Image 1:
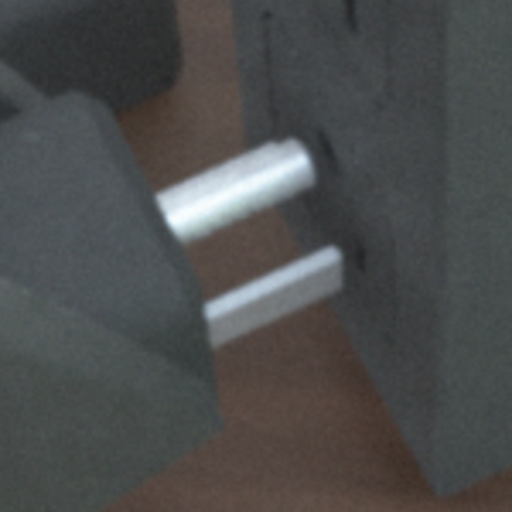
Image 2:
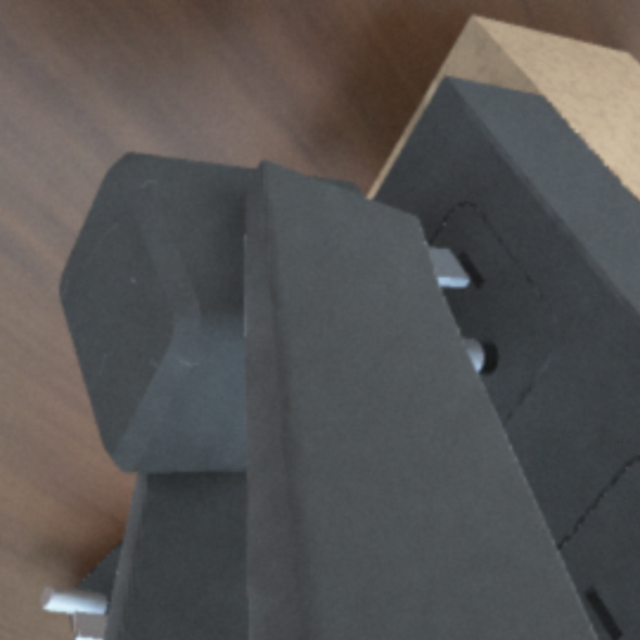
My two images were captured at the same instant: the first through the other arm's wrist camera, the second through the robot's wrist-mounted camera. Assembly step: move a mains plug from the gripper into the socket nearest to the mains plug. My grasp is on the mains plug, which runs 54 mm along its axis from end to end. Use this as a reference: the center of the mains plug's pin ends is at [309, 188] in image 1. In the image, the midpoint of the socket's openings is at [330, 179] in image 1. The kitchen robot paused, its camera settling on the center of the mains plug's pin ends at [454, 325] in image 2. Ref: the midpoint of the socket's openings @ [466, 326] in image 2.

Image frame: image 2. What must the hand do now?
It's lined up and straight, so push it straight in.
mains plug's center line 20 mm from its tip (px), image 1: [120, 275]
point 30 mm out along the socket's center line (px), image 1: [44, 308]
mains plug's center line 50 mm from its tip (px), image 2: [137, 305]
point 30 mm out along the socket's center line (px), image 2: [291, 315]
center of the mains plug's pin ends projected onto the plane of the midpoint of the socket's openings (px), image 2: [466, 326]
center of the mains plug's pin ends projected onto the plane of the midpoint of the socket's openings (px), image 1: [330, 179]
